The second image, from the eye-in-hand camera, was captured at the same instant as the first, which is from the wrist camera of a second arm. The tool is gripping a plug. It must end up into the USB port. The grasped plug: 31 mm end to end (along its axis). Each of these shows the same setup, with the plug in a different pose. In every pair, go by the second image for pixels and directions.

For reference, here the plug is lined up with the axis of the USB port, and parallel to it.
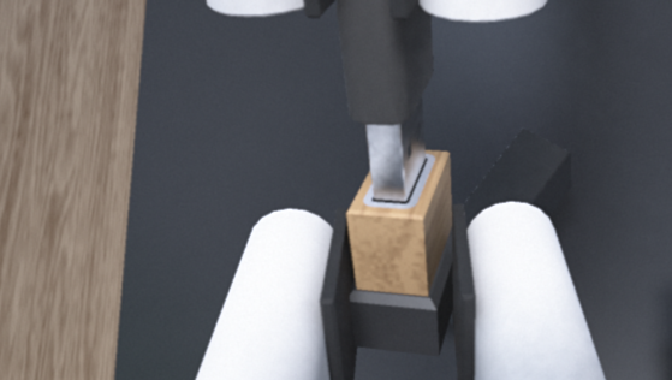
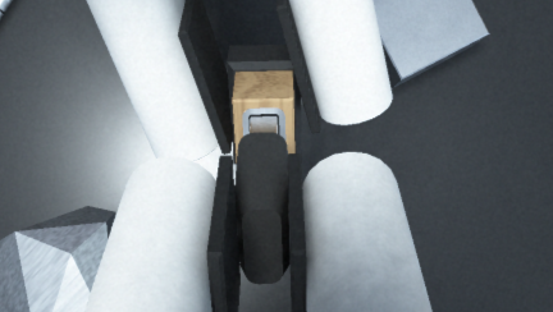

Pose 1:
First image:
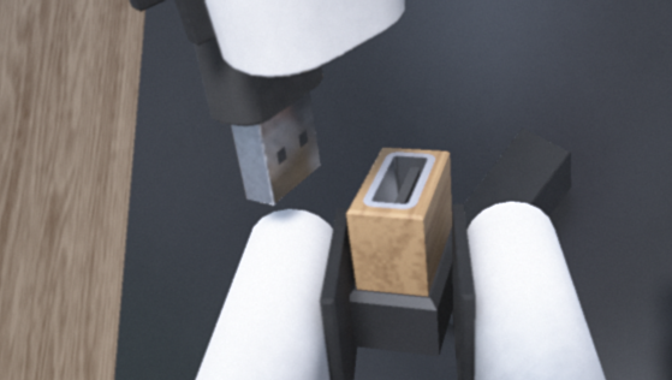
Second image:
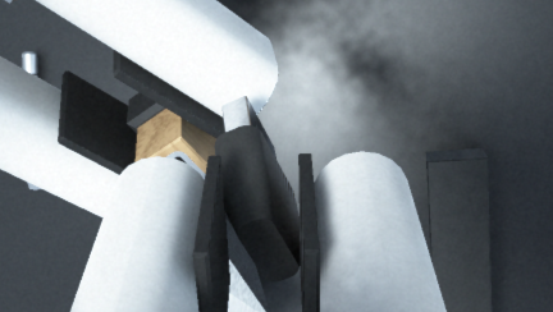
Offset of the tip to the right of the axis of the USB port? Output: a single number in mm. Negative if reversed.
10.6
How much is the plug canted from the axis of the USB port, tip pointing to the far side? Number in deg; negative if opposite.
-2
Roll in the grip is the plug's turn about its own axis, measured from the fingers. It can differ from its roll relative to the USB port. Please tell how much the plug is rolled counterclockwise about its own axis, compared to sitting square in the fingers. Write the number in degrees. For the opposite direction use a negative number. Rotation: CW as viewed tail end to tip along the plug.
21
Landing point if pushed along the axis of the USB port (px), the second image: (248, 125)

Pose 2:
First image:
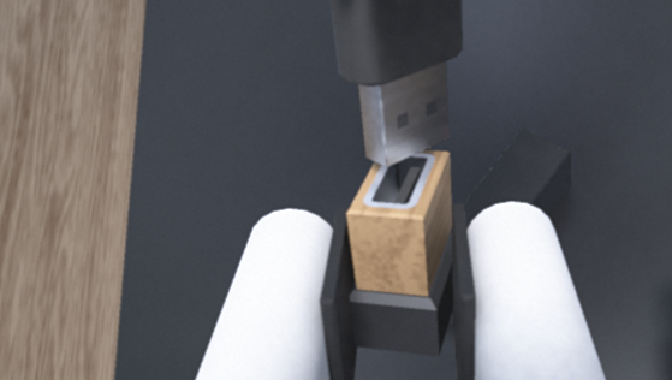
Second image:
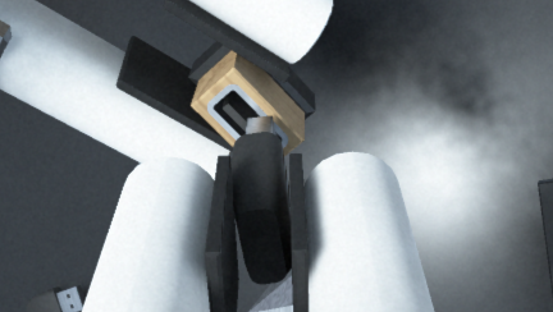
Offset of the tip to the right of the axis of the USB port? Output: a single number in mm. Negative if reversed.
3.4
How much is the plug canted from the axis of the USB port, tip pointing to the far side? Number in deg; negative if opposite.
-1
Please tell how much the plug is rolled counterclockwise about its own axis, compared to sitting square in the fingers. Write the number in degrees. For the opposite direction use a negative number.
7
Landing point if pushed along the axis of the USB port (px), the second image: (265, 142)

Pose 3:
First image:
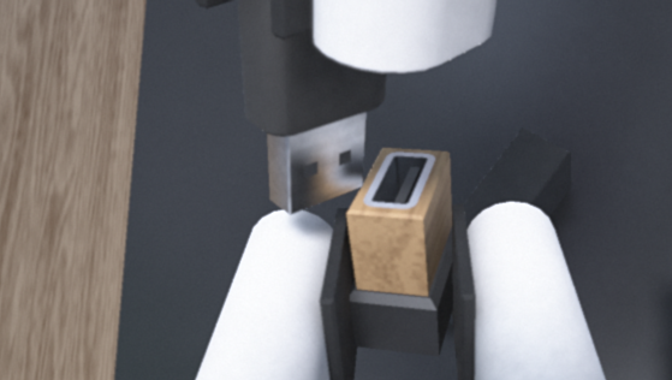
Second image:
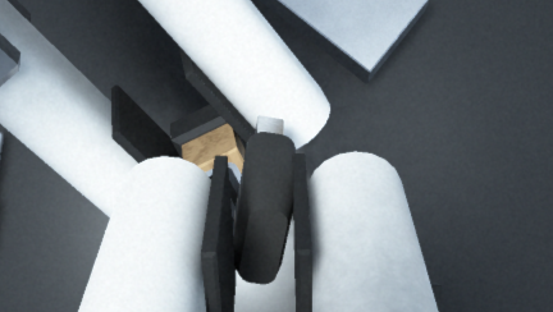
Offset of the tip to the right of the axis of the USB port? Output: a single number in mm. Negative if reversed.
7.8
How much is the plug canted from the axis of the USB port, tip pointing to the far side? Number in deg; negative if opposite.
-2
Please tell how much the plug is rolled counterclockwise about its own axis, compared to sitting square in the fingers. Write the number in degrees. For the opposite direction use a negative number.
-12
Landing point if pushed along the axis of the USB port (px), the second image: (264, 145)

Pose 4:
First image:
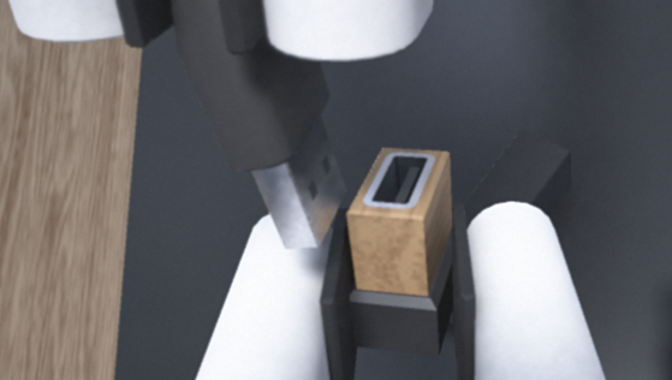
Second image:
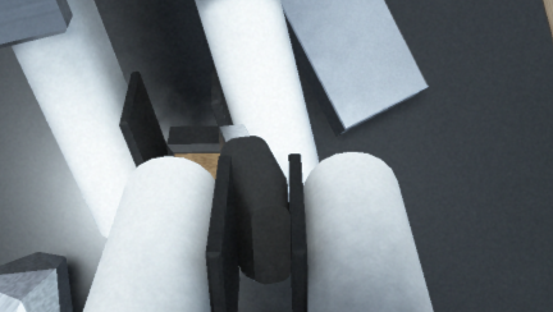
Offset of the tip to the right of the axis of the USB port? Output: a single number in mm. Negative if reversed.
5.1
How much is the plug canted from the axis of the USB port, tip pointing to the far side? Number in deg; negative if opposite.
3
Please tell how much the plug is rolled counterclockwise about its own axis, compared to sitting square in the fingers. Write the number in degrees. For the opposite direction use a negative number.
0
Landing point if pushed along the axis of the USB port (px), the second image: (233, 150)
